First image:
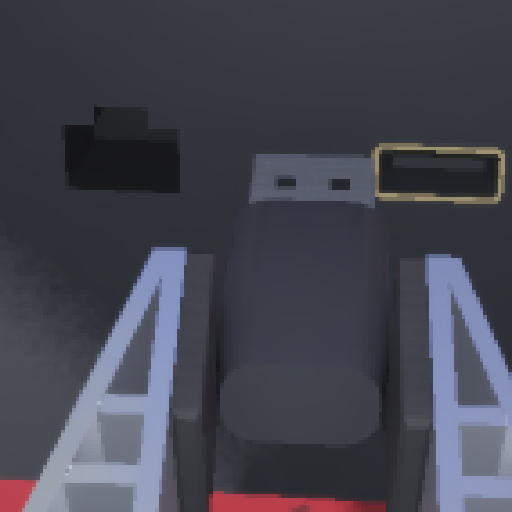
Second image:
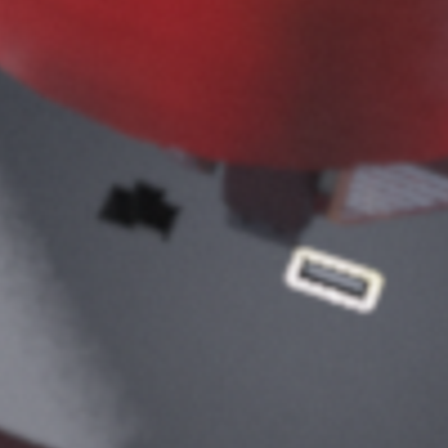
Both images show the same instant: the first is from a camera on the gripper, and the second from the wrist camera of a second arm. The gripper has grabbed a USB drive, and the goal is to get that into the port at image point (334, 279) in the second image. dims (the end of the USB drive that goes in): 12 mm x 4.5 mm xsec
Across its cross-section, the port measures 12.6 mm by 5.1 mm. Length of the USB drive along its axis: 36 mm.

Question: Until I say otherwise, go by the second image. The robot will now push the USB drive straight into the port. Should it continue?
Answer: No. Tilt the USB drive's back end 9° further from the camera, pivoting on its tip. Shift the USB drive 12 mm to the right and 4 mm nearer to the camera. Then slide it straight in.
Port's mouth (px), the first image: (438, 173)
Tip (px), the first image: (314, 172)
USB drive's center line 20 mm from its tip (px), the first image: (307, 288)
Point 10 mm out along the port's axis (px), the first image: (439, 212)
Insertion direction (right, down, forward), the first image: [0.10, -0.48, 0.87]
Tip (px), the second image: (266, 227)
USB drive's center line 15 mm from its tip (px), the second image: (272, 189)
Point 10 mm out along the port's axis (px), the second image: (342, 248)
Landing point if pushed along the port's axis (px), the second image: (263, 244)
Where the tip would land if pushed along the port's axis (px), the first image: (317, 152)
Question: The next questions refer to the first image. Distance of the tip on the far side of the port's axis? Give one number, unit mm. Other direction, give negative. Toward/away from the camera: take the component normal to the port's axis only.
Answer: -2
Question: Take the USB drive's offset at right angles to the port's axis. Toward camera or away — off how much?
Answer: 2 mm toward the camera.
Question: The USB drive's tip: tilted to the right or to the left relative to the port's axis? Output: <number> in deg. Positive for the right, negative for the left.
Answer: -2
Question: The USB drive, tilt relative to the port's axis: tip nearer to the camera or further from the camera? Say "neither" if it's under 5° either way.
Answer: Nearer
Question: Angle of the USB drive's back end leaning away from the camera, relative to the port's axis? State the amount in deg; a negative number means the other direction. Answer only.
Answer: 9
